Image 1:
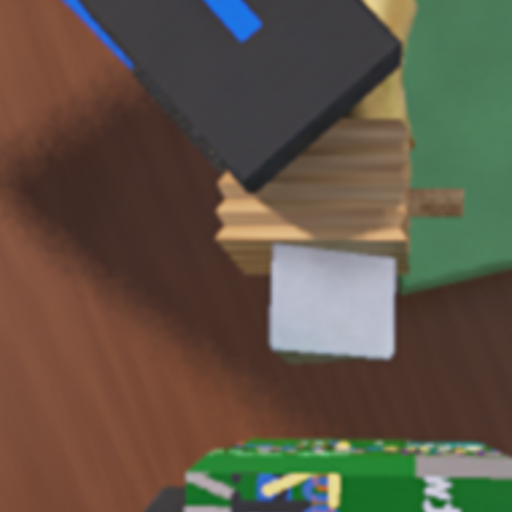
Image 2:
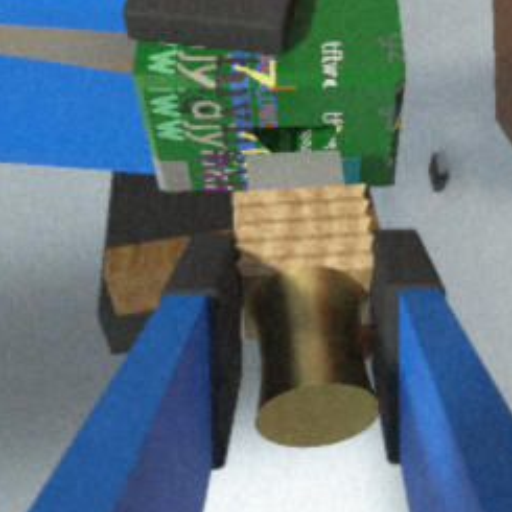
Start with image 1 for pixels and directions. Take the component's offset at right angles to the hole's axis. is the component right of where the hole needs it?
no
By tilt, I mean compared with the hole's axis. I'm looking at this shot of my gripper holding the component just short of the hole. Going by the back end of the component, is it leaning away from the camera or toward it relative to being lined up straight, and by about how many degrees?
Away from the camera, 5°
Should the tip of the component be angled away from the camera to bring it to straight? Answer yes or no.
yes
